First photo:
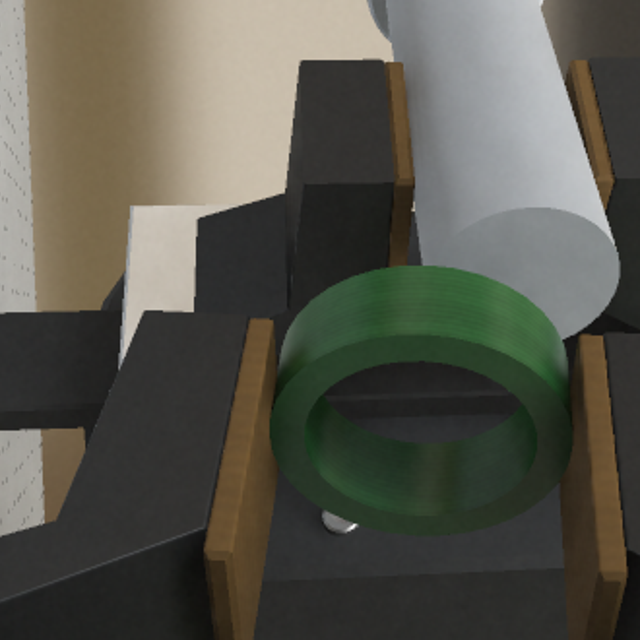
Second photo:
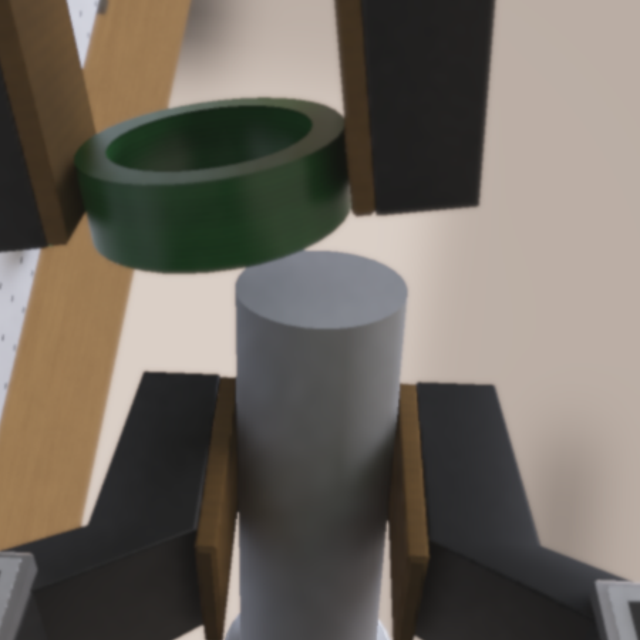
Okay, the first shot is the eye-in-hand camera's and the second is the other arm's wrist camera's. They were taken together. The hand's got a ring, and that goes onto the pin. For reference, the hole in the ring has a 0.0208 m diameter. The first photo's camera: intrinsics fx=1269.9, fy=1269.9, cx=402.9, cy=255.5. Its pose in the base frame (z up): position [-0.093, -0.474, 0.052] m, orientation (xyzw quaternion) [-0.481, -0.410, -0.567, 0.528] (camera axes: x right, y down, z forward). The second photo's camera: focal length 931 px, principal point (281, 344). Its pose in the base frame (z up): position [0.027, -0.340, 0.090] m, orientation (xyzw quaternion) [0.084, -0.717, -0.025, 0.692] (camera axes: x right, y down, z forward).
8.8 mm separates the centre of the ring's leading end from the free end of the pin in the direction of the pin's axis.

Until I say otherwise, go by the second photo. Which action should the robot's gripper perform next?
Tilt the ring's tail end 7.4° right, pivoting on its leading end. Shift the ring 10.7 mm right and 2.2 mm away from the camera. Then push it straight on.
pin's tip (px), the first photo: (523, 282)
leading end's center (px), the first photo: (423, 370)
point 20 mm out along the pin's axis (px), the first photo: (558, 438)
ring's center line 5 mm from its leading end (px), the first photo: (421, 410)
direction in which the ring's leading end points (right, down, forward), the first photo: [0.05, -0.65, 0.76]
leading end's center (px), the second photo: (222, 218)
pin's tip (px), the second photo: (321, 286)
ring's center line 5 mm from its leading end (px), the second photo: (215, 173)
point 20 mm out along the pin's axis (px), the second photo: (328, 107)
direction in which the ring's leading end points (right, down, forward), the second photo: [0.12, 0.86, 0.49]
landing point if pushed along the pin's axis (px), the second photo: (223, 294)
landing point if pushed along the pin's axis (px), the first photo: (415, 305)

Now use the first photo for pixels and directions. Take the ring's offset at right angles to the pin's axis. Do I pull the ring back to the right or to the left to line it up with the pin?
right

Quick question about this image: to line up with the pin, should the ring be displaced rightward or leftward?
It should be displaced rightward.
